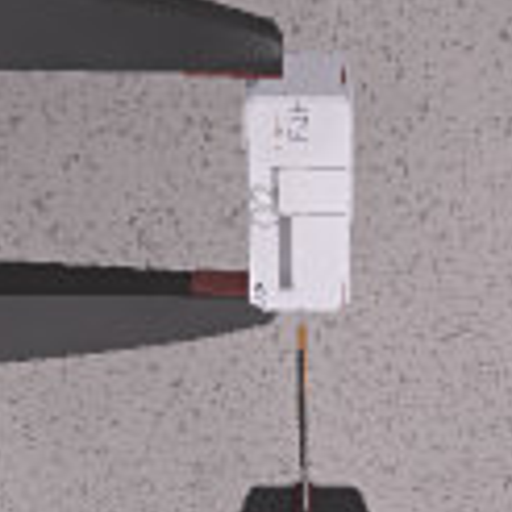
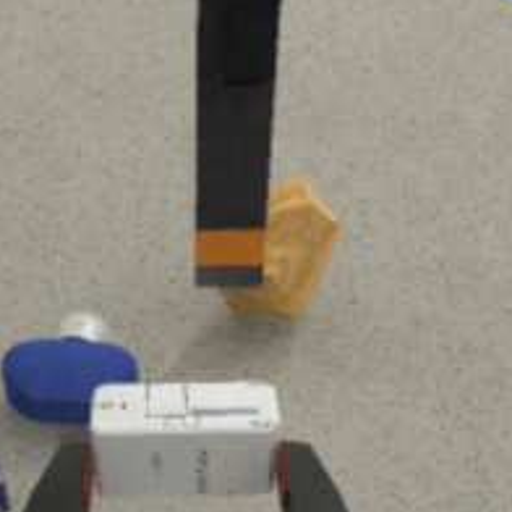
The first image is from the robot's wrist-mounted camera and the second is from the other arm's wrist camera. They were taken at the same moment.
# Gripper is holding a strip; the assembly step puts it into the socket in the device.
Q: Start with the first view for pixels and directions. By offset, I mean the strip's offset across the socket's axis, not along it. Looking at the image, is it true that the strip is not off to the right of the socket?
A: No

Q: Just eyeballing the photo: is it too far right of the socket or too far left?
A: It's too far right.
